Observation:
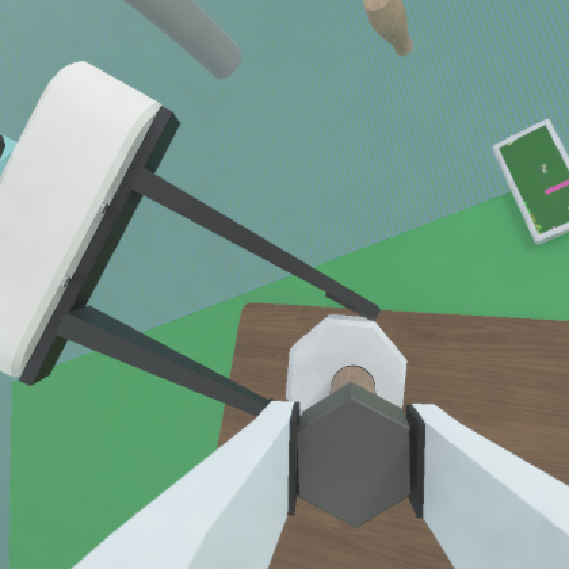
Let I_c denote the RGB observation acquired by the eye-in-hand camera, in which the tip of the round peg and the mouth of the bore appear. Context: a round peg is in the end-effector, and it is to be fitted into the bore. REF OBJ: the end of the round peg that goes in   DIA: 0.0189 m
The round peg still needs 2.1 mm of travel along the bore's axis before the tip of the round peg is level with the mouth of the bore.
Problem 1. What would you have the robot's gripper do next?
It's lined up and straight, so push it straight in.

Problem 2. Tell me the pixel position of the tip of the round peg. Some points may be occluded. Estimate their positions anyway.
(352, 388)

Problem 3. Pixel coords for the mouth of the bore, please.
(352, 387)

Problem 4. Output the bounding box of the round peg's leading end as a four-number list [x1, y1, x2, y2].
[330, 366, 374, 410]

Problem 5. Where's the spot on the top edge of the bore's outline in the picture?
(352, 365)

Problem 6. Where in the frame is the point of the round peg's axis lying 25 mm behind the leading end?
(352, 399)

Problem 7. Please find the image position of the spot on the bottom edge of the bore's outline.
(352, 410)

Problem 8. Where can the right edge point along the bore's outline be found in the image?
(375, 387)

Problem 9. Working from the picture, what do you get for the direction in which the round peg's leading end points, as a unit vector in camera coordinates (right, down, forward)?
[0.04, -0.02, 1.00]

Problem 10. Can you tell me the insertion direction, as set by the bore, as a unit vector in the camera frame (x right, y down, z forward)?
[0.04, -0.02, 1.00]

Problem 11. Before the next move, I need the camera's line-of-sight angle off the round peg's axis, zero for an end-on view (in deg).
10

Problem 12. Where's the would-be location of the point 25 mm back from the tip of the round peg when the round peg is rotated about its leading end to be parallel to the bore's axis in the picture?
(352, 399)

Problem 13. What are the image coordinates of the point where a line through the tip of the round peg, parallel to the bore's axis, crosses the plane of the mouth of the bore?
(352, 387)

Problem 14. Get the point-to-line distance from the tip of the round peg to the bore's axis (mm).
0.2
